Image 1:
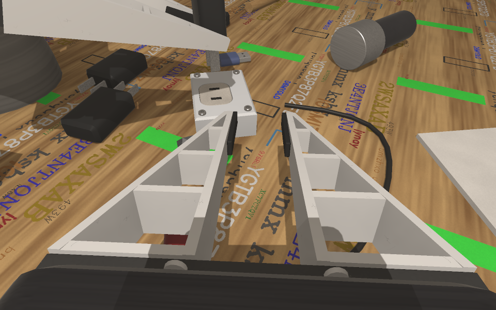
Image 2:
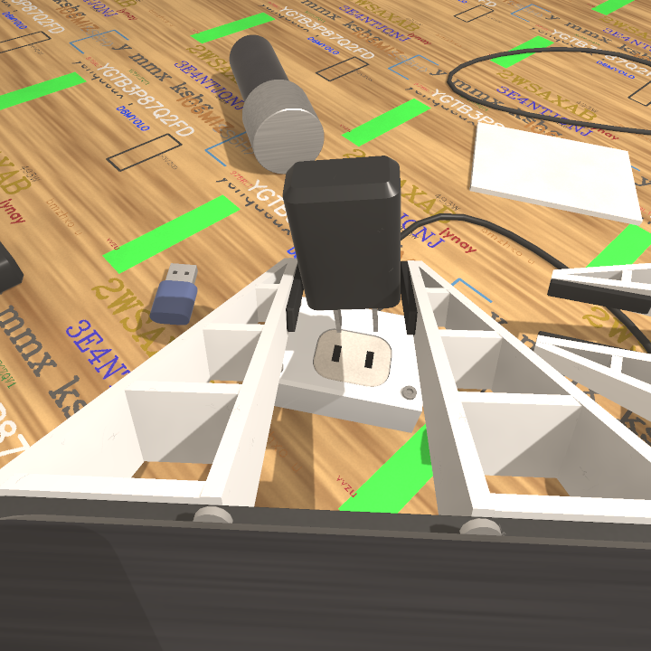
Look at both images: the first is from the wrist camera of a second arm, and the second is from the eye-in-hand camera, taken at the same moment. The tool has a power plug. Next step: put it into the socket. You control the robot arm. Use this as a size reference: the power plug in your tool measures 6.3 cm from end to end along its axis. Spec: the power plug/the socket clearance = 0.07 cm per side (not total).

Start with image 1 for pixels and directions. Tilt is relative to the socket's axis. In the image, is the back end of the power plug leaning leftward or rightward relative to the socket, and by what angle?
Leftward, 1.7°

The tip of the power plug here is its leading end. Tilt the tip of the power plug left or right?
Left

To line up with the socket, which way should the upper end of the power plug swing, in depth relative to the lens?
Toward the lens

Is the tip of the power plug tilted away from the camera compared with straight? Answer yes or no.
no

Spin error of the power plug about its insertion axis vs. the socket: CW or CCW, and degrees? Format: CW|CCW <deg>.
CCW 7.4

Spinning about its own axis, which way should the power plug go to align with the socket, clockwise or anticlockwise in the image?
It should go clockwise.

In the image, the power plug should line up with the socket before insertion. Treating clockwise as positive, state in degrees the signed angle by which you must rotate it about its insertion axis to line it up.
+7.4°
